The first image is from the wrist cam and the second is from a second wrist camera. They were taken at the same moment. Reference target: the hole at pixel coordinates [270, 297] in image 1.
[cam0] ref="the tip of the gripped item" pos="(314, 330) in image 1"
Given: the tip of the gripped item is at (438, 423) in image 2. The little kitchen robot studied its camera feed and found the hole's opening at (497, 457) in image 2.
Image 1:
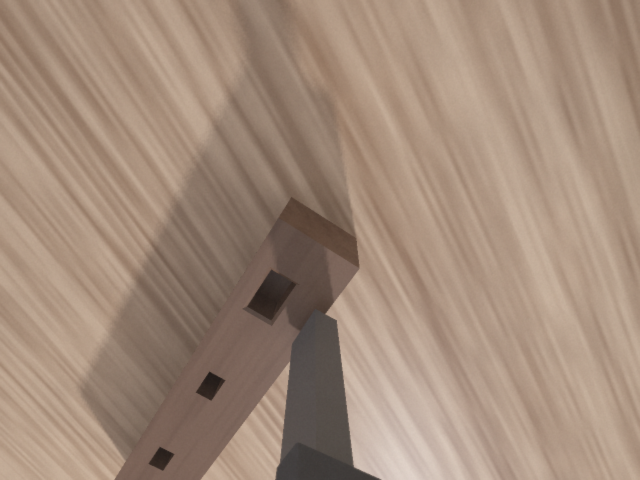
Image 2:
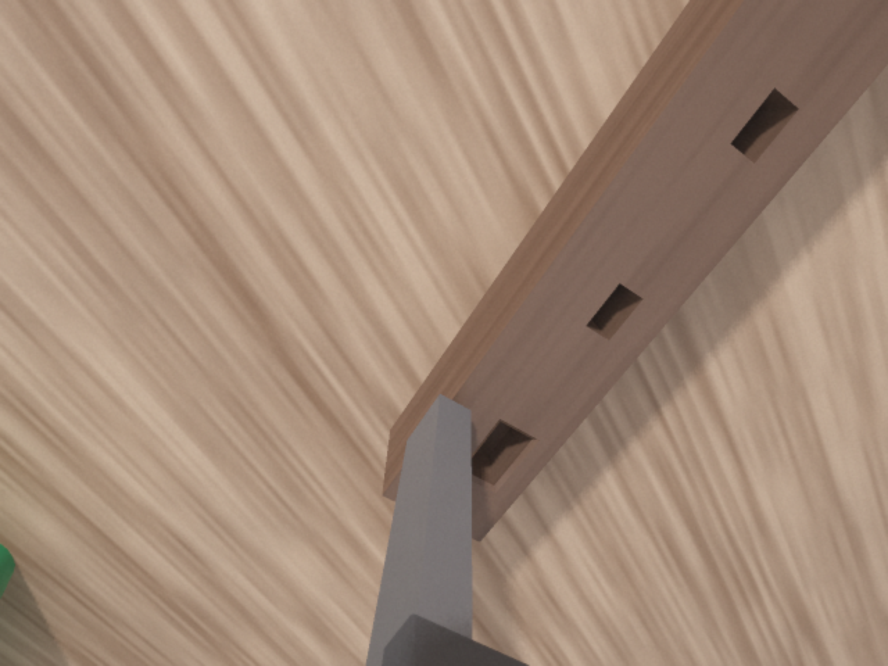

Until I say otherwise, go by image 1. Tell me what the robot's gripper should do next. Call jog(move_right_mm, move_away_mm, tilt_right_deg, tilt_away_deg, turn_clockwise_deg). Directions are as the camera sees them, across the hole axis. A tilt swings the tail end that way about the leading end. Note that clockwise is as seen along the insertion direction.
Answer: jog(-16.9, -7.4, -4, 3, 2)

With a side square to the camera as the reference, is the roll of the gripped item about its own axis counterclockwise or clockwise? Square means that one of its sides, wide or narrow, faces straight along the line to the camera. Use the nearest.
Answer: Clockwise

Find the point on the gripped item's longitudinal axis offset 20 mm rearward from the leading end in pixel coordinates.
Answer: (314, 368)

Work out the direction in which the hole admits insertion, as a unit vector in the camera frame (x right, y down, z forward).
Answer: [0.06, -0.33, 0.94]

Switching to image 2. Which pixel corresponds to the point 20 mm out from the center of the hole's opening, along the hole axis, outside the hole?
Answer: (509, 514)

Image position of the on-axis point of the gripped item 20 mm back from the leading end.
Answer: (433, 480)

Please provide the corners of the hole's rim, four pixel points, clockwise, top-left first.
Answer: (500, 423), (533, 441), (494, 488), (462, 472)

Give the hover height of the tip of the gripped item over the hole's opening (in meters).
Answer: 0.0018

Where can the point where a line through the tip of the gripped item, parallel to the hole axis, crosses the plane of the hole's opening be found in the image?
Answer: (438, 419)

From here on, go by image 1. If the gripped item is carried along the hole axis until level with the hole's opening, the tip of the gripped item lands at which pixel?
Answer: (314, 327)
